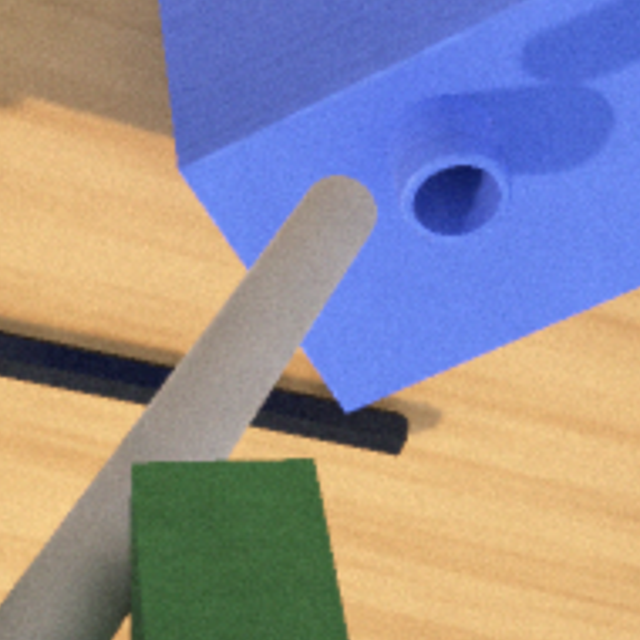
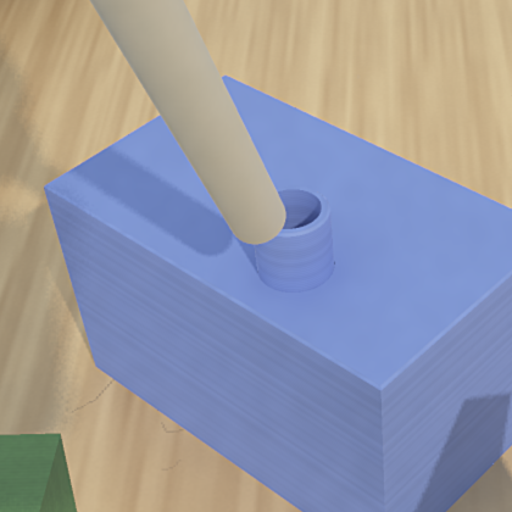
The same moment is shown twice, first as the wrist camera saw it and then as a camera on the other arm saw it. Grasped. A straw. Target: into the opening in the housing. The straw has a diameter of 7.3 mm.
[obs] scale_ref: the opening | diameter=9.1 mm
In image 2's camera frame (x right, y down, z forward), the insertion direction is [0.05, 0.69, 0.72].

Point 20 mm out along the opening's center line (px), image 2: (277,87)
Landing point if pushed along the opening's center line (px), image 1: (326,144)
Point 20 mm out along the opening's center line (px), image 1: (492,326)
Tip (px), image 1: (339,211)
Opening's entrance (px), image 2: (290,208)
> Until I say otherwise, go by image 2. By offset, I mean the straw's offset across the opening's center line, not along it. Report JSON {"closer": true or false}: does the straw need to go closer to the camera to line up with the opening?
{"closer": false}
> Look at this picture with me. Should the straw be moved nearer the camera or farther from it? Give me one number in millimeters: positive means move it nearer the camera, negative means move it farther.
-15.4 mm
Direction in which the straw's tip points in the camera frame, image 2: [0.18, 0.30, 0.94]
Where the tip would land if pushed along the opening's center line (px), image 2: (265,283)
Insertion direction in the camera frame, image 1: [-0.02, -0.66, 0.75]
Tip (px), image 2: (257,217)
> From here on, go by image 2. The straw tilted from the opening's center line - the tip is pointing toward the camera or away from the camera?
Away
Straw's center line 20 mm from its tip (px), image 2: (214,140)
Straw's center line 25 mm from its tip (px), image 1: (271,311)
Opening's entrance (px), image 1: (456,201)
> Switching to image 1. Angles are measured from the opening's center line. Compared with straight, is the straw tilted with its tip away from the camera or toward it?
It's tilted with its tip away from the camera.
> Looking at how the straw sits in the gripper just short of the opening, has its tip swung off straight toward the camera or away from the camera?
Its tip has swung 21° away from the camera.
